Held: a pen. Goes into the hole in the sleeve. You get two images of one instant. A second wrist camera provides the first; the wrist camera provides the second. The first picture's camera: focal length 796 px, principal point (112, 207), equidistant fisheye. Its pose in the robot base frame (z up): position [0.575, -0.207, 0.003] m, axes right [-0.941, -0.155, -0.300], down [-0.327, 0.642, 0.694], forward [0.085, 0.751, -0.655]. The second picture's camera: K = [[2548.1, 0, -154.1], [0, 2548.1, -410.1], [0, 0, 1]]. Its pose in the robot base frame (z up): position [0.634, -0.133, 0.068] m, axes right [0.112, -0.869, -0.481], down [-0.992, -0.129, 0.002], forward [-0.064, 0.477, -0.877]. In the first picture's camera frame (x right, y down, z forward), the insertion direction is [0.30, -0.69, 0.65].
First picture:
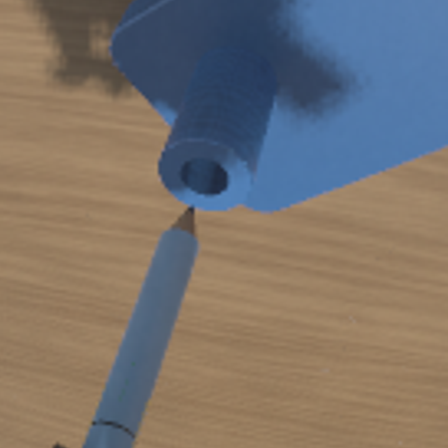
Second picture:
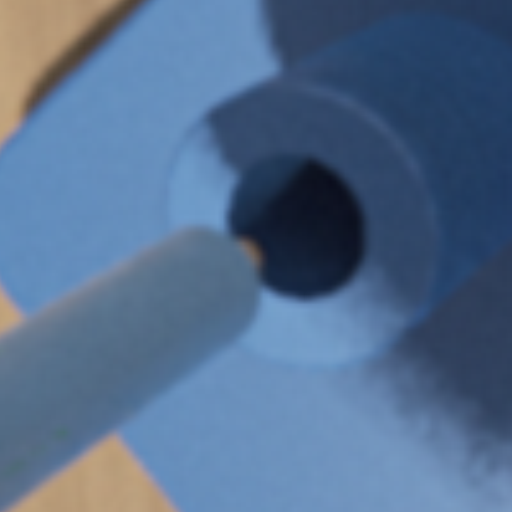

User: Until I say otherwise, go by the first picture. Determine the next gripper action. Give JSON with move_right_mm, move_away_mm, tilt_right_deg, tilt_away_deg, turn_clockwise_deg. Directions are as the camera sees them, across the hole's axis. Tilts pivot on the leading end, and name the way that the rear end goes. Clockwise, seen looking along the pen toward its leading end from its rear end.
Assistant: {"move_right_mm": 0.7, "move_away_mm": 0.4, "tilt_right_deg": 0, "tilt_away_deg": 0, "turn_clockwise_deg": 0}
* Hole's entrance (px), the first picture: (204, 177)
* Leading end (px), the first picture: (191, 206)
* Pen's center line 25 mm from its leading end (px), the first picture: (163, 288)
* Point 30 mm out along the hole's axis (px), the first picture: (173, 270)
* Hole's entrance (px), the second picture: (295, 227)
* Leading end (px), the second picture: (256, 250)
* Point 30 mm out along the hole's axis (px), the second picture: (159, 319)
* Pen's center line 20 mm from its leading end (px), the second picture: (161, 314)
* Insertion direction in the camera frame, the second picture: [0.48, 0.00, 0.88]
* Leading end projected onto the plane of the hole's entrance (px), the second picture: (300, 220)
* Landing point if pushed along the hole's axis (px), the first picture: (202, 175)
